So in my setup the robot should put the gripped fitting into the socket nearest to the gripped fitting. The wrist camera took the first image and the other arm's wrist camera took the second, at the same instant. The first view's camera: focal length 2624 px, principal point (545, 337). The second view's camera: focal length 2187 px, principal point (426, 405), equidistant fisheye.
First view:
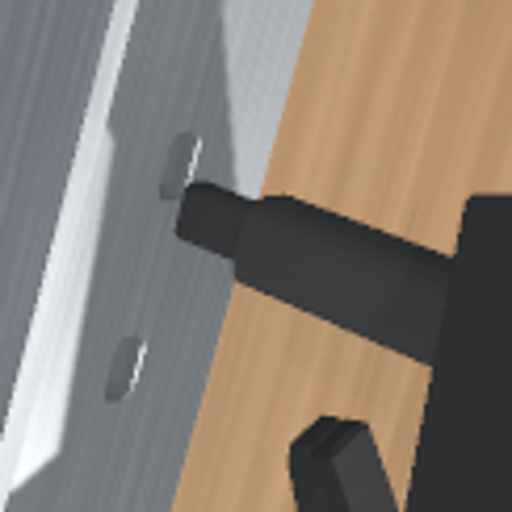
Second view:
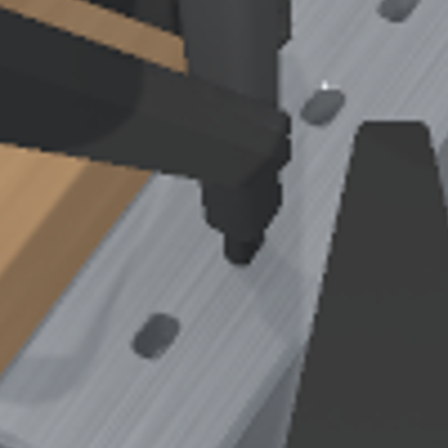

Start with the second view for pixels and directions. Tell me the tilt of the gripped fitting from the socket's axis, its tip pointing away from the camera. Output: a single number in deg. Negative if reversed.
-1
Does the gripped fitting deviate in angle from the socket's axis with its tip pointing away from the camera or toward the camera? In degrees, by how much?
Toward, 1 deg
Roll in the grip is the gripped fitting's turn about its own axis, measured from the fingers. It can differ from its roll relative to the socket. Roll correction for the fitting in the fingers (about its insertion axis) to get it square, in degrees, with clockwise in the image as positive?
-30°
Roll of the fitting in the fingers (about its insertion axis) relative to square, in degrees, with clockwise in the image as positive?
30°
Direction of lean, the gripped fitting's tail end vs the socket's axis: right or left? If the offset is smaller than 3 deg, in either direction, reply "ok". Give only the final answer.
ok
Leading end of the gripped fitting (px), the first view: (189, 208)
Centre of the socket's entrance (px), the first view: (179, 167)
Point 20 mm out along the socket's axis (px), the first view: (459, 289)
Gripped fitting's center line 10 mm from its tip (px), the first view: (325, 263)
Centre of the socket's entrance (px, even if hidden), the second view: (242, 216)
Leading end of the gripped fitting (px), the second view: (245, 248)
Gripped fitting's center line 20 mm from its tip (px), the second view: (235, 95)
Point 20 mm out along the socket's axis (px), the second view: (228, 67)
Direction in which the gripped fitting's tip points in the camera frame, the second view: [-0.03, 0.50, 0.86]
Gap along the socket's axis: 0 mm
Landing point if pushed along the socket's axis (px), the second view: (245, 249)
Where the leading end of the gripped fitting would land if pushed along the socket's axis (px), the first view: (187, 207)
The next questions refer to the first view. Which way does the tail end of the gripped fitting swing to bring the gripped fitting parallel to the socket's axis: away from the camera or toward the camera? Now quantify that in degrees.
Away, 1 deg
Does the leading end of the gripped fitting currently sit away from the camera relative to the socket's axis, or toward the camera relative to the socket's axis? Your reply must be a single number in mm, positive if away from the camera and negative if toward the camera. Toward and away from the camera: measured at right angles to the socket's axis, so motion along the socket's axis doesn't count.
+3
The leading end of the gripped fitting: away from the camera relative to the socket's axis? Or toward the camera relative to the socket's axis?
Away
